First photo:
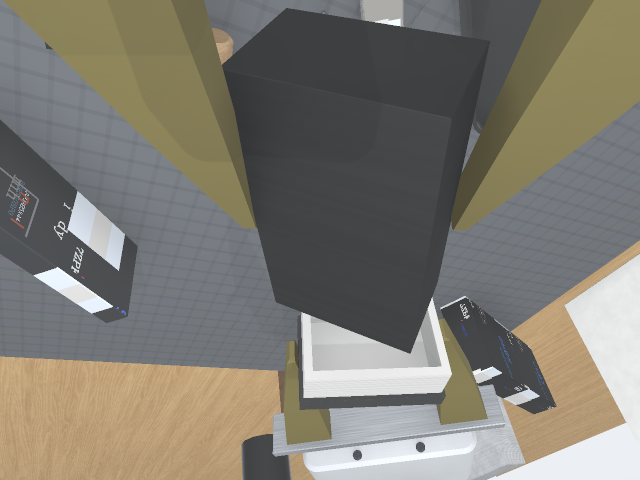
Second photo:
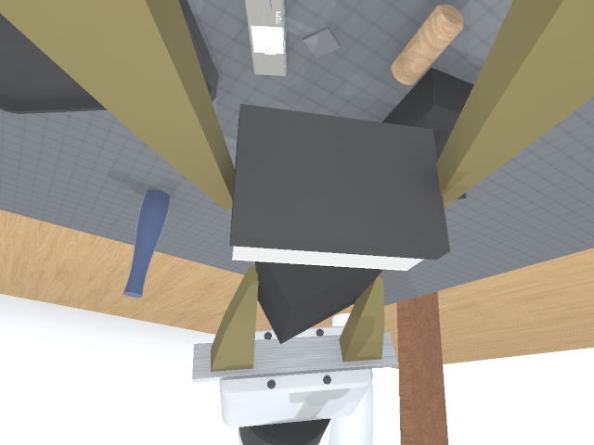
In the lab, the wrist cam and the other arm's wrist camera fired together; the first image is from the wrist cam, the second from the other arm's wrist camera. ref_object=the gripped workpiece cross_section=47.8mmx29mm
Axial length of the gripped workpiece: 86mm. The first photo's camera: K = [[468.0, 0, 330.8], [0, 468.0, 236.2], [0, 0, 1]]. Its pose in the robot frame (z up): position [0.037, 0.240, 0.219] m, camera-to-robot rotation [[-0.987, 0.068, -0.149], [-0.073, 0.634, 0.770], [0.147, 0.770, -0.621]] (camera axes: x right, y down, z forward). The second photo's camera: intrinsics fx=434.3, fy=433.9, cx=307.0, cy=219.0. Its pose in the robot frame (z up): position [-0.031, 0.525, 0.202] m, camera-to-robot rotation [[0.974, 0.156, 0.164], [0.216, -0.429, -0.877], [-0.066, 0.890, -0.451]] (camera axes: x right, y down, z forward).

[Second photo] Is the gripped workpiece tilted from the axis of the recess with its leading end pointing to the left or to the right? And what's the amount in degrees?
7° left

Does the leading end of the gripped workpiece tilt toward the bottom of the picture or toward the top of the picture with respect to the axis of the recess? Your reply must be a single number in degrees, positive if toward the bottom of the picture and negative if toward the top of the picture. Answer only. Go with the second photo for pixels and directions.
-1

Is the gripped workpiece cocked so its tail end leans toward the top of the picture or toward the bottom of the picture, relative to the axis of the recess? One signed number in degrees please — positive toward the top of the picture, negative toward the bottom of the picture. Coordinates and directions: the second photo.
-1

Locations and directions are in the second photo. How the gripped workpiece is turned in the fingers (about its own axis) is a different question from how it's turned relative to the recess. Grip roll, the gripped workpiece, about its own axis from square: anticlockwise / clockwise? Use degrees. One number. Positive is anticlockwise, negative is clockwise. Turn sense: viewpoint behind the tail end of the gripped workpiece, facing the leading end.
-24

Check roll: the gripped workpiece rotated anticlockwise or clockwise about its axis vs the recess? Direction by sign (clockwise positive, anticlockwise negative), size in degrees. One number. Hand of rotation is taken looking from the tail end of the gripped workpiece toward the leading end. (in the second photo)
+29

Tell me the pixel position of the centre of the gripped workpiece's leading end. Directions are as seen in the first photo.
(357, 292)

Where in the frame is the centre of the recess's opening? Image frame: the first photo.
(373, 333)

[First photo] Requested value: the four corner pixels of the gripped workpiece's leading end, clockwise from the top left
(313, 242), (437, 283), (410, 354), (275, 302)

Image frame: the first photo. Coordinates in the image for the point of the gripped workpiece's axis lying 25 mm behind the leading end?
(356, 246)

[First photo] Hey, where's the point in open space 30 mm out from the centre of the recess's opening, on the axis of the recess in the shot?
(384, 288)

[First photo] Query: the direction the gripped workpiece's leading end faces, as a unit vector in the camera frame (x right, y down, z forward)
[0.05, 0.65, 0.76]

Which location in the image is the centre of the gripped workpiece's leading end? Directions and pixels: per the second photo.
(327, 246)

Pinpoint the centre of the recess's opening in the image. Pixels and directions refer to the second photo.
(322, 211)

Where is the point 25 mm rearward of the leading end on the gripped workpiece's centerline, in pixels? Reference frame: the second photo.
(319, 266)

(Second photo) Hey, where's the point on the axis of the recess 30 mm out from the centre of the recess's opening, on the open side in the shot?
(303, 243)

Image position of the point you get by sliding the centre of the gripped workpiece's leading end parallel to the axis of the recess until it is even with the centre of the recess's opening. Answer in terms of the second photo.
(350, 216)

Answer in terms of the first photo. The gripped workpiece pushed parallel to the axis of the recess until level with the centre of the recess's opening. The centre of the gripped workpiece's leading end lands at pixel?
(349, 336)

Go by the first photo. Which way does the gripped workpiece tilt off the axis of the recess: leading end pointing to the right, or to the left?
Right
